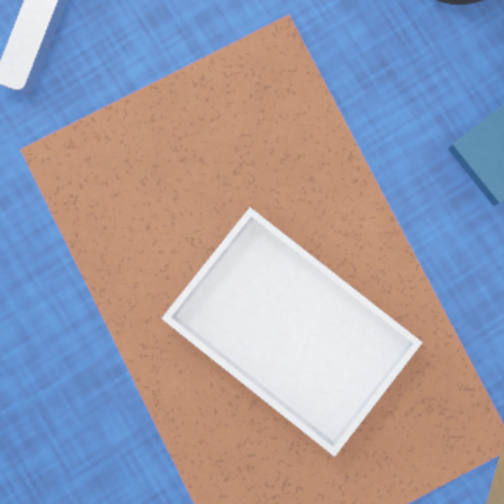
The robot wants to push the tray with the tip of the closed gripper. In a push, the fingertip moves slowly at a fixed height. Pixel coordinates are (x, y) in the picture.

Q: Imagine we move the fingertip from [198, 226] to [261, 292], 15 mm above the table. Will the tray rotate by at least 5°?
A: No
